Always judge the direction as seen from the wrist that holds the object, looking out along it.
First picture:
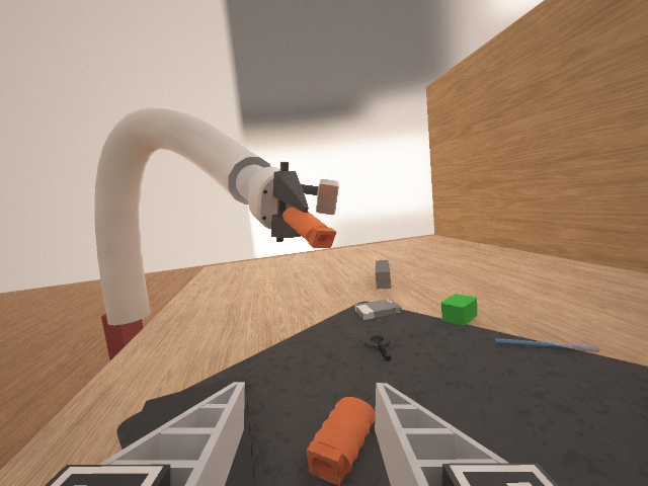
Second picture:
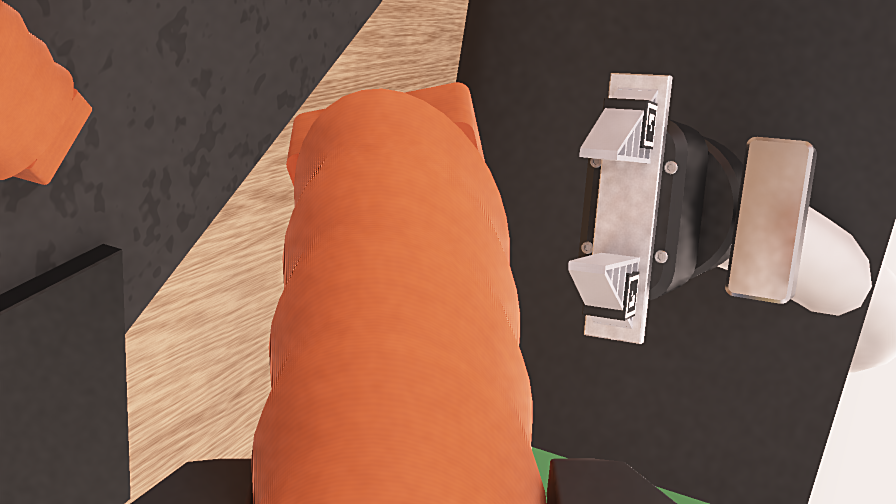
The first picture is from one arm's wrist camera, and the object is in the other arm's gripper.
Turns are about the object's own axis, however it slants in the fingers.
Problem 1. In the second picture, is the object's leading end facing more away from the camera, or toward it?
Away

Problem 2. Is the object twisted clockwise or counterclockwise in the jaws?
Counterclockwise

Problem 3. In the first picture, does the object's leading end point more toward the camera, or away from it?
Toward

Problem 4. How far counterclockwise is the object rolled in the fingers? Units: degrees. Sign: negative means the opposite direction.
12
